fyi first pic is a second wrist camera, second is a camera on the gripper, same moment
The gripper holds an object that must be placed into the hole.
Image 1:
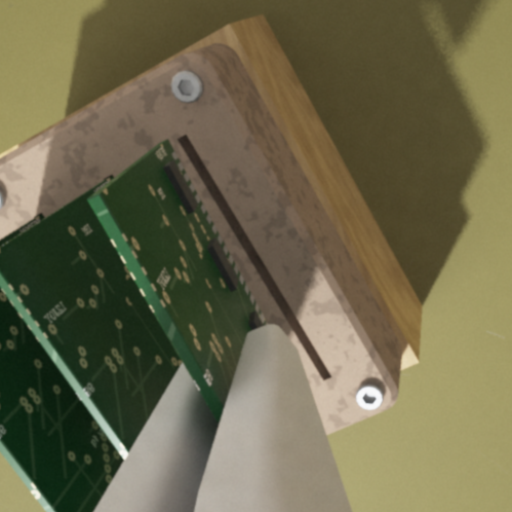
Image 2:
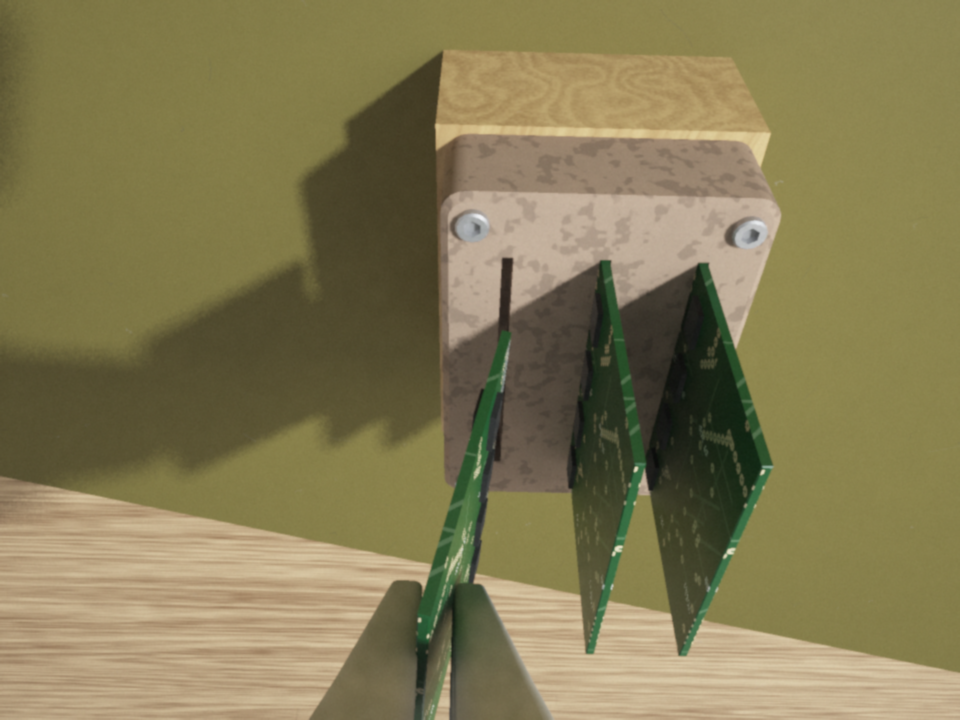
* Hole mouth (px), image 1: [258, 263]
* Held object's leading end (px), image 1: [242, 285]
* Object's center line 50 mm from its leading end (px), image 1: [218, 406]
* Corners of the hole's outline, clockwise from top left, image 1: [178, 140], [187, 135], [331, 375], [322, 379]
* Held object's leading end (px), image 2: [491, 442]
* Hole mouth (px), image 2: [501, 372]
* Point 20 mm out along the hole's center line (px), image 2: [501, 449]
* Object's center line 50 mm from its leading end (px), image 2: [420, 704]
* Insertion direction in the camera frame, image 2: [0.01, -0.70, 0.72]
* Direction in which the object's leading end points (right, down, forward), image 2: [0.21, -0.67, 0.71]
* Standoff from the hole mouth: 16.9 mm
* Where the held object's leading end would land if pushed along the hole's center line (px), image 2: [491, 377]
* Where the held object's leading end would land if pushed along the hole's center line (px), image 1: [262, 253]

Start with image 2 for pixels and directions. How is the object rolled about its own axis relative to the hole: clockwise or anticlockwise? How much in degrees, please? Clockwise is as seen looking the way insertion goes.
Clockwise, 3.2°

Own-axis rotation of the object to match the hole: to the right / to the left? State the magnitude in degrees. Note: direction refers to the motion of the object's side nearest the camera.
Left, 3.2°

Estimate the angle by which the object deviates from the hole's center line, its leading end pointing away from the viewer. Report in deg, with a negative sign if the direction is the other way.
0.8

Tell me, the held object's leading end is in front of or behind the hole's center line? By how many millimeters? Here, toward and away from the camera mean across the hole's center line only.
Behind, 1.5 mm

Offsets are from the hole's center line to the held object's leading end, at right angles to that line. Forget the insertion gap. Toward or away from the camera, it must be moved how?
Toward the camera

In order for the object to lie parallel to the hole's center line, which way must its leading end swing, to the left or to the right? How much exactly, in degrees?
Left, 11.7°

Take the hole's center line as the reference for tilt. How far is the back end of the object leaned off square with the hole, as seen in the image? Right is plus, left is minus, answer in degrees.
-11.7°

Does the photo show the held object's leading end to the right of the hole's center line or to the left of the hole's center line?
Left

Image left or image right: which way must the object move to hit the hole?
Image right

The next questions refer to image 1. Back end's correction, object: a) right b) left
b

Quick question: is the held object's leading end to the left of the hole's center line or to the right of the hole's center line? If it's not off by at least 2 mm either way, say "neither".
neither

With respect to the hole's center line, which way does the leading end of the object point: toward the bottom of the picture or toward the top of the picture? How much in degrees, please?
Down, 5.1°

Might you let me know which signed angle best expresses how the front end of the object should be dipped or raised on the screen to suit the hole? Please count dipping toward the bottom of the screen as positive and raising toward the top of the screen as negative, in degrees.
-5.1°
